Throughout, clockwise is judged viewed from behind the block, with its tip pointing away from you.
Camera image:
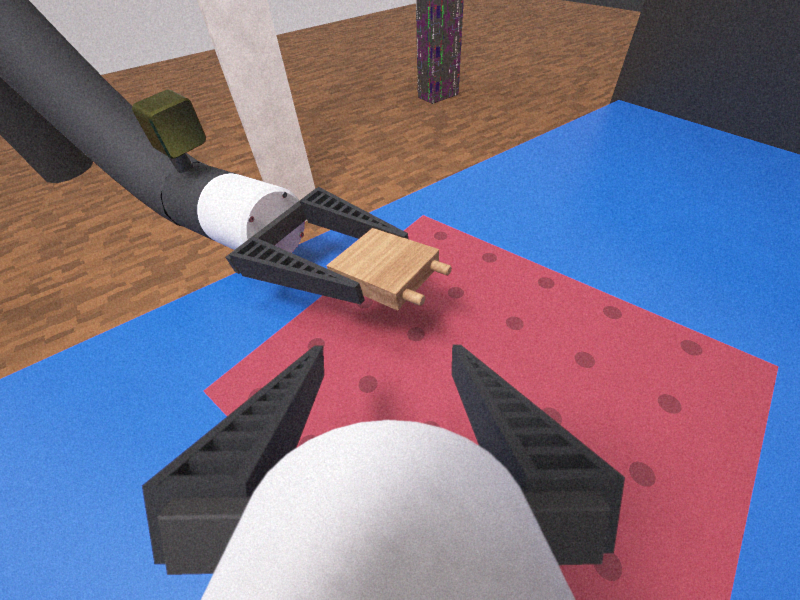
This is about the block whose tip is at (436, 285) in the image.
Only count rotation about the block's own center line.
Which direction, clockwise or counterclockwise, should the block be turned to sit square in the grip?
clockwise
